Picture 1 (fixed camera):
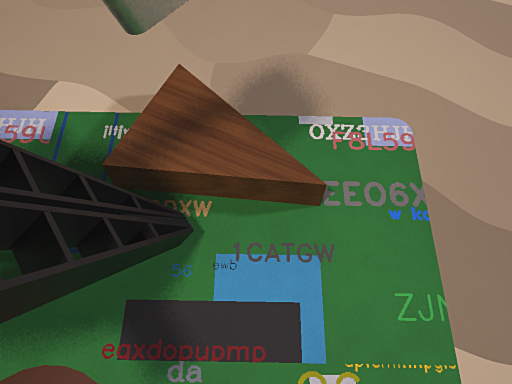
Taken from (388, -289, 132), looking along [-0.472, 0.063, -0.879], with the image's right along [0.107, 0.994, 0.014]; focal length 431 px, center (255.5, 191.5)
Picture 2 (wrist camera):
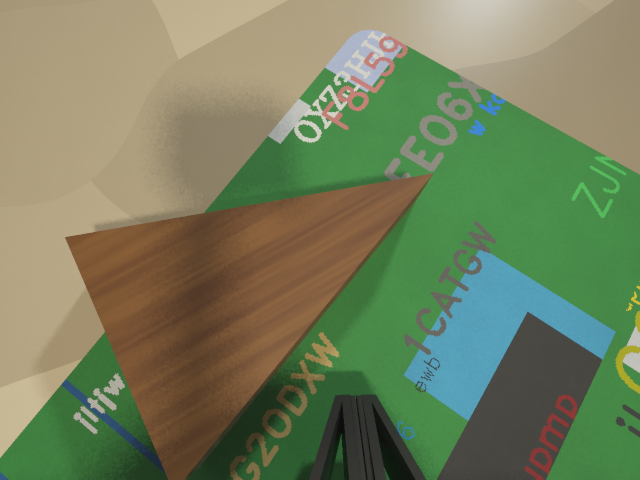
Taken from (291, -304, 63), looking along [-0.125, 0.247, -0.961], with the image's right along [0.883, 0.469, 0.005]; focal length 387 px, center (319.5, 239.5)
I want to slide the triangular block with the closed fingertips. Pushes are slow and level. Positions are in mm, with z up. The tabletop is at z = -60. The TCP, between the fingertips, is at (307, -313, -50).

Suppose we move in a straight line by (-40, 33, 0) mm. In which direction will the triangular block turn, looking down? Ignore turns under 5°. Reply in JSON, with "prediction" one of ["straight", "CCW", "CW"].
{"prediction": "CCW"}

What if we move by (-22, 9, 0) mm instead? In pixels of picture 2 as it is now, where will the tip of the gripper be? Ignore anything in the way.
(298, 341)
